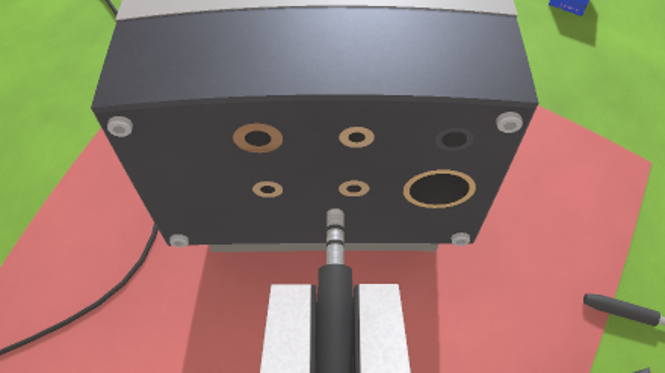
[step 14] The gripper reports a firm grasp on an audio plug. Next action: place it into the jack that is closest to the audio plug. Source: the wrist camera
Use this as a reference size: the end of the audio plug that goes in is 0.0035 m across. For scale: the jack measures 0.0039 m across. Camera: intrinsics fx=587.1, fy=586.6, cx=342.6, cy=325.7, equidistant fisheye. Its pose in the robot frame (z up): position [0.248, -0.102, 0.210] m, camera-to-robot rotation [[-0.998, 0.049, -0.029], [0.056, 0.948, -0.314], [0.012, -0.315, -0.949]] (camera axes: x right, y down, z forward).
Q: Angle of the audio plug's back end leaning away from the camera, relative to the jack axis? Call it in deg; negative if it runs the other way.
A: 0
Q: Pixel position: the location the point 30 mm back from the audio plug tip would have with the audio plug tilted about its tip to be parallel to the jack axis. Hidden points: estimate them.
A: [335, 346]
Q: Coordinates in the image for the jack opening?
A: [356, 137]
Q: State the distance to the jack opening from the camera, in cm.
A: 13.3 cm
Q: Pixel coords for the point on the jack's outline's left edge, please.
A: [348, 137]
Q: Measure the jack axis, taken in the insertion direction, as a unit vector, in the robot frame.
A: [-0.05, -1.00, 0.00]
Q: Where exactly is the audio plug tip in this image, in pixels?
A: [335, 211]
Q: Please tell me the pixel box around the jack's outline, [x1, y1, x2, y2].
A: [348, 132, 365, 142]
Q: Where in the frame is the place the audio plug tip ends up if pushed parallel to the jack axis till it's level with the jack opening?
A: [335, 144]
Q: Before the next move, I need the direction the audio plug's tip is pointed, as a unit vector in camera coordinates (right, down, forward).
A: [0.00, -0.95, 0.32]
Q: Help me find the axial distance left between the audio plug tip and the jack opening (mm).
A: 18 mm
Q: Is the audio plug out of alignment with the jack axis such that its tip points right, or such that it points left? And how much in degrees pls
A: 0°
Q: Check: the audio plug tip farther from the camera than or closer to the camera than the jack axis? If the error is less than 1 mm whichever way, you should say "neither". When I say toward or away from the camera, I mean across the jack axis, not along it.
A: Farther
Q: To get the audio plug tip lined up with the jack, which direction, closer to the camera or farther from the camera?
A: Closer
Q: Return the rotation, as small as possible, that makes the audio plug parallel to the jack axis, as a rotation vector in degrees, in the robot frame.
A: [0, 0, 0]
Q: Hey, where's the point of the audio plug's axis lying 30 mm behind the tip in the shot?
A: [335, 346]
